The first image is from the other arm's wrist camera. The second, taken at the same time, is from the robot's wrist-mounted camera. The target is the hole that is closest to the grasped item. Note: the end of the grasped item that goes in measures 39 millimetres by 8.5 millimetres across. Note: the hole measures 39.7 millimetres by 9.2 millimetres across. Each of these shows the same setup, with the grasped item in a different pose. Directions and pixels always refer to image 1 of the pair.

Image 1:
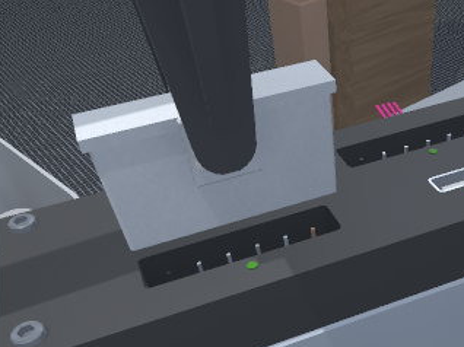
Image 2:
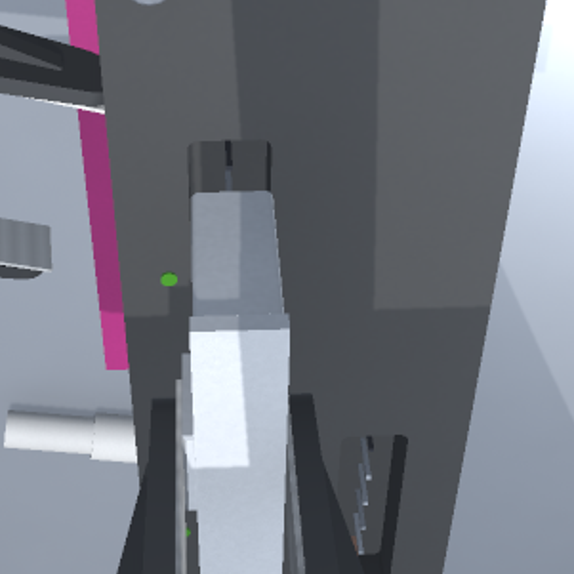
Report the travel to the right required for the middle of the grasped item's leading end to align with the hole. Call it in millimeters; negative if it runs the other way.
0.0
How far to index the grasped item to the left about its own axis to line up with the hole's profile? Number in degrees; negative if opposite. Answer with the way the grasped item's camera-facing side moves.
0.0
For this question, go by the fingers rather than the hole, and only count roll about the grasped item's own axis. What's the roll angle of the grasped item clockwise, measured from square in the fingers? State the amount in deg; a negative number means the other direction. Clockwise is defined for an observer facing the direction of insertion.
0.0
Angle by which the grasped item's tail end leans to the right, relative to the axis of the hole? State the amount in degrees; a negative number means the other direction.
0.0
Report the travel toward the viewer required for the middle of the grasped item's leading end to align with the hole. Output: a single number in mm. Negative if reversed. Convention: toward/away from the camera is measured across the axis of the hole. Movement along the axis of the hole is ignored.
0.0
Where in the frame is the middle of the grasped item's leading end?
(233, 209)
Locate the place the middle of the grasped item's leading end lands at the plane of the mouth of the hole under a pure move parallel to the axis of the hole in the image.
(241, 243)

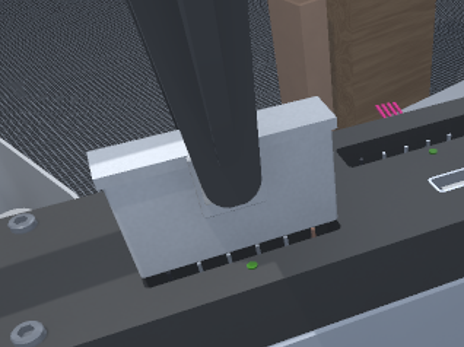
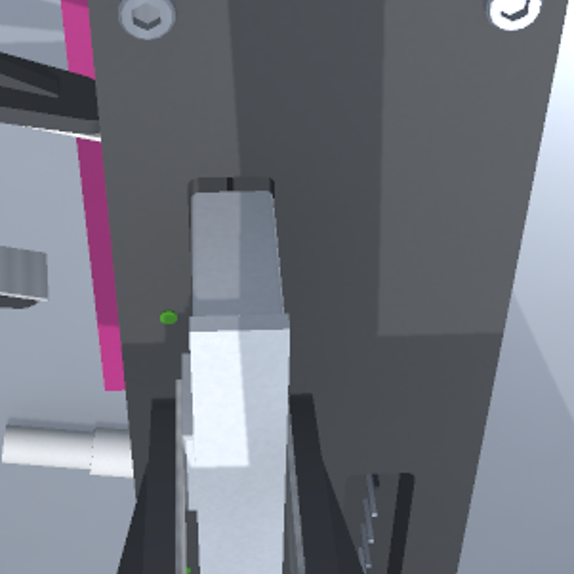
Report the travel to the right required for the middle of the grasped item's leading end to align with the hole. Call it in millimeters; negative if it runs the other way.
0.2
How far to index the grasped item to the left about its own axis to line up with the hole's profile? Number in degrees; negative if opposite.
0.0
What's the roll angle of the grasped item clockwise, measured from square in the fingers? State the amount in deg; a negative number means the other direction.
0.0
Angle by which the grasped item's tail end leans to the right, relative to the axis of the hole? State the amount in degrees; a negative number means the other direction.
0.0
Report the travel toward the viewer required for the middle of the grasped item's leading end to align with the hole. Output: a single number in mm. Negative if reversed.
0.0
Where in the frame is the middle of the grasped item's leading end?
(238, 236)
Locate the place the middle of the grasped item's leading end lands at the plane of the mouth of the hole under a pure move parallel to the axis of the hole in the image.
(240, 244)

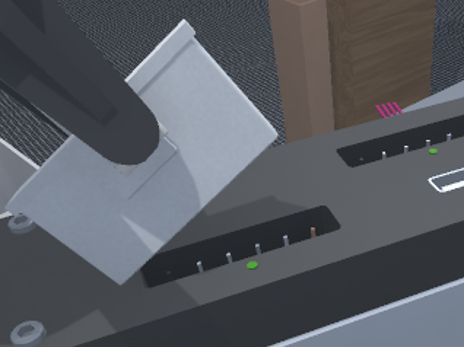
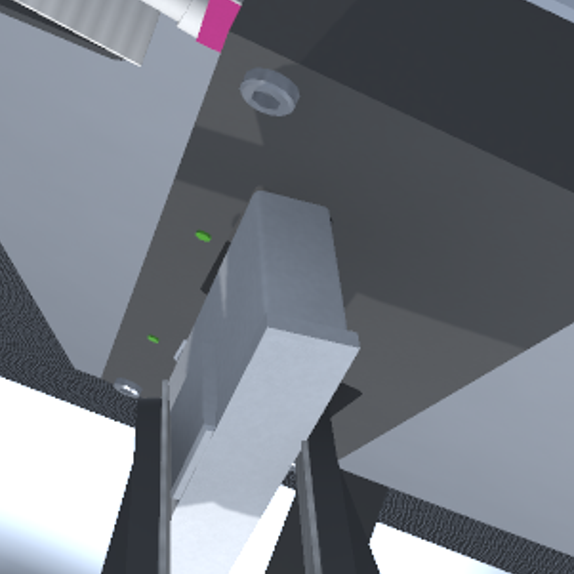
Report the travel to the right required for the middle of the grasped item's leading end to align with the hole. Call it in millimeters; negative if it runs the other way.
6.2
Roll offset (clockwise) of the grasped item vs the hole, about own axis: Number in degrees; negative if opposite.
2.9
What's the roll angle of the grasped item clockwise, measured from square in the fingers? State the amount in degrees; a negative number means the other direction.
19.7
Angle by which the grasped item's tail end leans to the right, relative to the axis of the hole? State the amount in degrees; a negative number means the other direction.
-31.7
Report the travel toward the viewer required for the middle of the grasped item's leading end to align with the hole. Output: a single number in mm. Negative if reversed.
-0.9
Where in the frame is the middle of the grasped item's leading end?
(196, 206)
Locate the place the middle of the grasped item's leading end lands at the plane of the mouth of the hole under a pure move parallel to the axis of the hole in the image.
(210, 253)

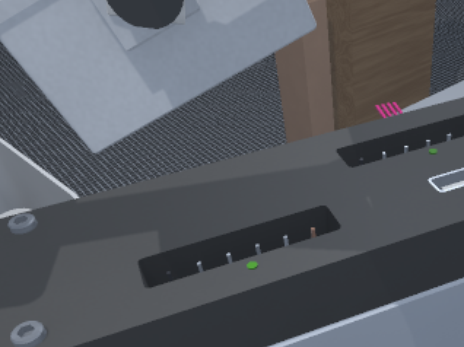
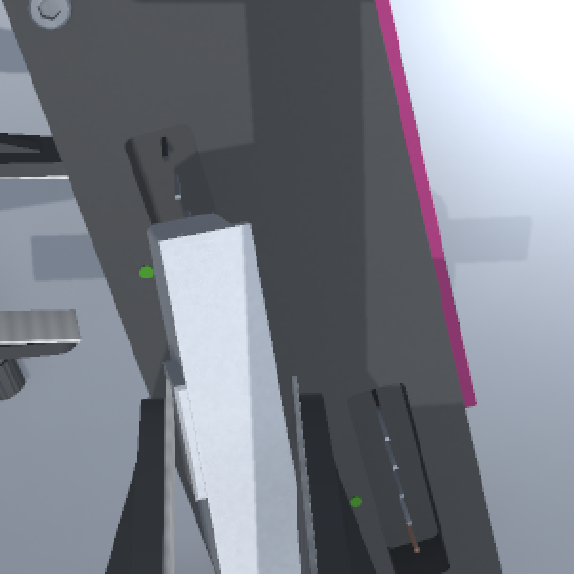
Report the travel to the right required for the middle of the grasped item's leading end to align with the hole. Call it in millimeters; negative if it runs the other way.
0.2
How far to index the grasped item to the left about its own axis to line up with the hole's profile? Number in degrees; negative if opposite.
-7.5
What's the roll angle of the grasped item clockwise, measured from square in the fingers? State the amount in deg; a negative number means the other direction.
-8.8
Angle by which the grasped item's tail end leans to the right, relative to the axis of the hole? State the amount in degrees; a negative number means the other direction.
-19.3
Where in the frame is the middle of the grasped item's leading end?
(202, 84)
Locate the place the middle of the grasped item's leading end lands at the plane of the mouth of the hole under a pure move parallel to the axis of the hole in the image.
(240, 244)

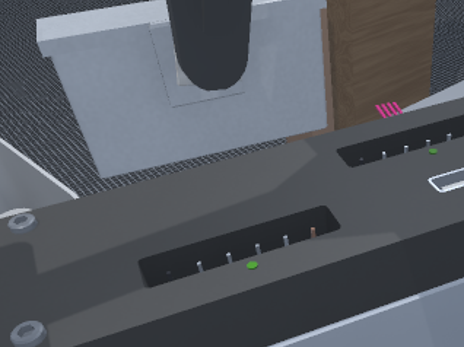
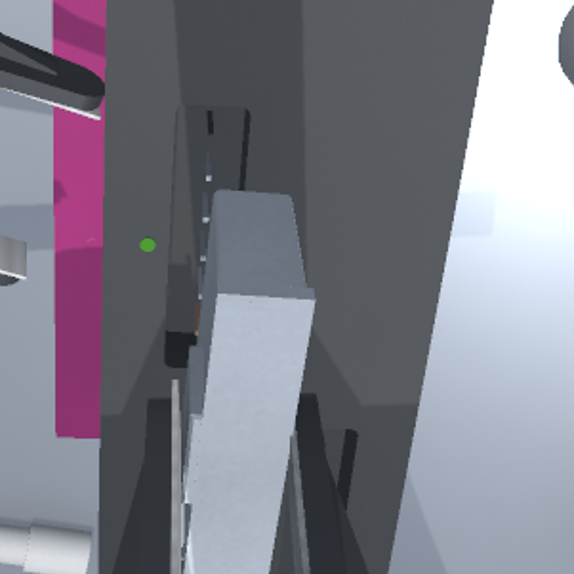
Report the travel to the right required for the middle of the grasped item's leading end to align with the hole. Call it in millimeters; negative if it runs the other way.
0.4
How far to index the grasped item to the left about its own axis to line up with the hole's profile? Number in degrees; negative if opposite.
-2.2
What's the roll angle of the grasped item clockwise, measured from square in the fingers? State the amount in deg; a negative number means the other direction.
6.8
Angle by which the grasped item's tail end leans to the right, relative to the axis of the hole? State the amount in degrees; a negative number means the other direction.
0.6
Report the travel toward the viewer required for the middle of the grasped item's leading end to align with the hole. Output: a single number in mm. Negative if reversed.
2.9
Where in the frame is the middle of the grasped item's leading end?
(214, 141)
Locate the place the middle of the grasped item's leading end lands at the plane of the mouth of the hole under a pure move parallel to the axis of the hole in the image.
(237, 235)

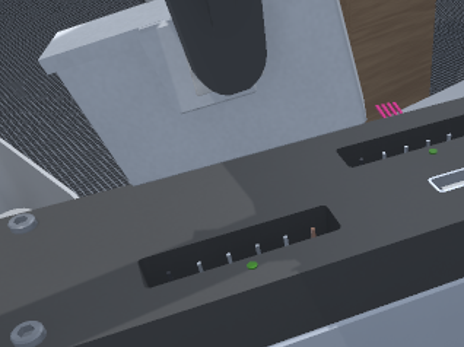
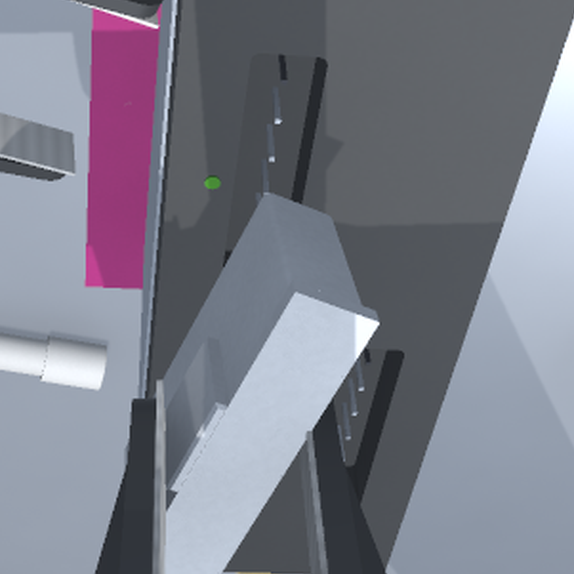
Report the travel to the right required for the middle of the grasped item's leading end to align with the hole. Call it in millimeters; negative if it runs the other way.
-4.7
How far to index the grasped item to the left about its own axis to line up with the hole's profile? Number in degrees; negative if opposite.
-20.7
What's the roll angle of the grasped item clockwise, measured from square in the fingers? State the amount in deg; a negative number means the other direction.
26.6
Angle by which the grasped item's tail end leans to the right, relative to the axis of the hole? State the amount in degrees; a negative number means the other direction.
-12.4
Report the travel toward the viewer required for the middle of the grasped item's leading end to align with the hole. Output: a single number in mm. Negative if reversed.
-5.6
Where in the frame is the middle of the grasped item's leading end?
(247, 142)
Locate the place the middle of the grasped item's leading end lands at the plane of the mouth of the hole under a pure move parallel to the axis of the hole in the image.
(269, 257)
